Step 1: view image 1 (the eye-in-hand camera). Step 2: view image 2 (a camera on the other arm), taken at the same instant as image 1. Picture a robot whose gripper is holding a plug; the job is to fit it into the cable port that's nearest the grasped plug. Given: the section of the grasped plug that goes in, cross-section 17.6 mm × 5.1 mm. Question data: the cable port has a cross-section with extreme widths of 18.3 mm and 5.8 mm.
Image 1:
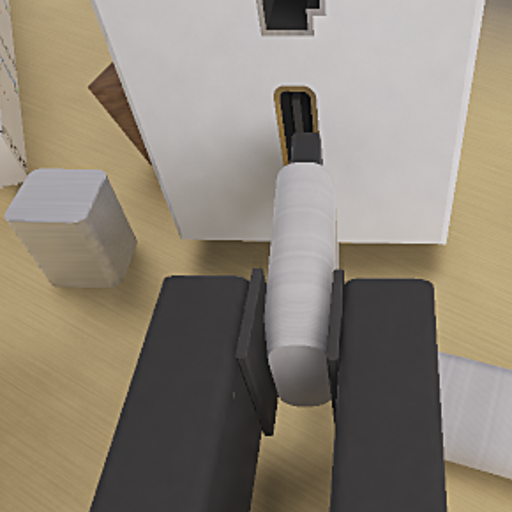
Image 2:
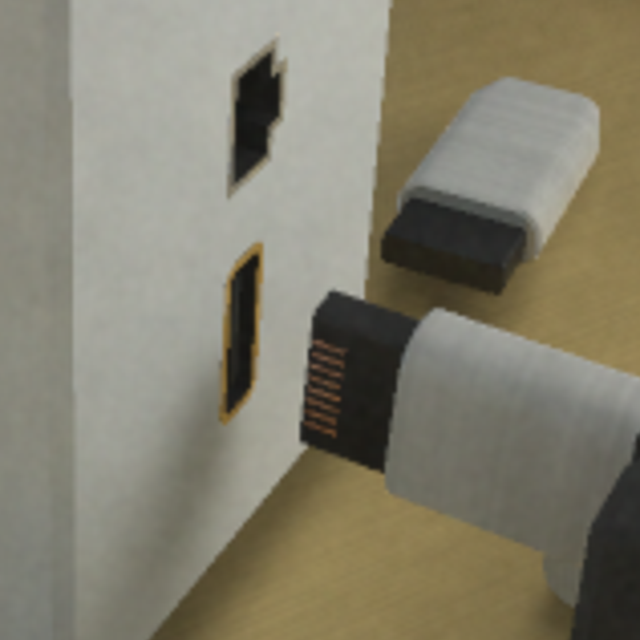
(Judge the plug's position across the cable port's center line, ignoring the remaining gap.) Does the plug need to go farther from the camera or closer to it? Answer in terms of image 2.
Closer to the camera, by 4 mm.

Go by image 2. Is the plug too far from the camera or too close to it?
Too far from the camera, by 4 mm.

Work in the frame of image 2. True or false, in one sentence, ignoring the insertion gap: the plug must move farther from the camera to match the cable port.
False, it must not move farther from the camera.

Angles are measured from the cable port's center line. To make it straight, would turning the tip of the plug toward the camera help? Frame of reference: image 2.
No
